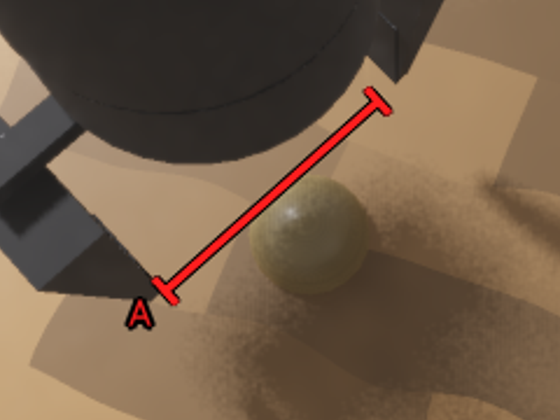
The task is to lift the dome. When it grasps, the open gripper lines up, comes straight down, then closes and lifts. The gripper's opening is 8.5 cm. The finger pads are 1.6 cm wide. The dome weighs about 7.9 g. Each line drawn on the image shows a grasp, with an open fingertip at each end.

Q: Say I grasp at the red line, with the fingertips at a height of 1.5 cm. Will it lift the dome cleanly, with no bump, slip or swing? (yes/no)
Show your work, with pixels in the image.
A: Open fingertips: (165, 291) and (377, 101)
Way in: clear.
The fingers overlap it by 0.3 cm from their tips.
They meet a corner or a slope.
That's too steep for friction to hold.
Answer: no
